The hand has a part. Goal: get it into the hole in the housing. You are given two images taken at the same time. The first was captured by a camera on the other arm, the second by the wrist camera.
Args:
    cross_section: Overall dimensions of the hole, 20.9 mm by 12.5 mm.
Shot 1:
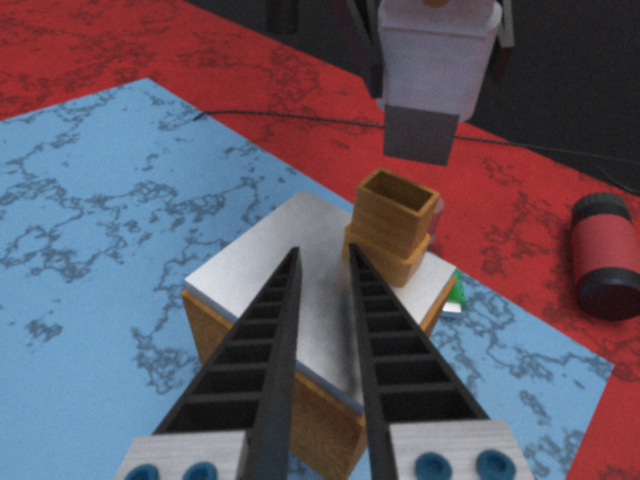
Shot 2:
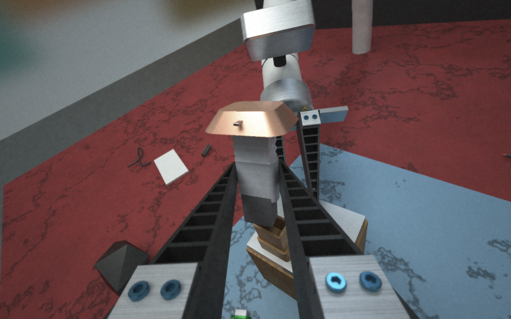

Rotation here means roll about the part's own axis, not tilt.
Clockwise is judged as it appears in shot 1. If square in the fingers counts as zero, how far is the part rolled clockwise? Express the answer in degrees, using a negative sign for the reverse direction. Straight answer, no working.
20.8

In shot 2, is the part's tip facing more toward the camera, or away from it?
Away

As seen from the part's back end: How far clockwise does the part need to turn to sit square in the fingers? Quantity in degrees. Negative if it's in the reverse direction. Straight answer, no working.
-20.8
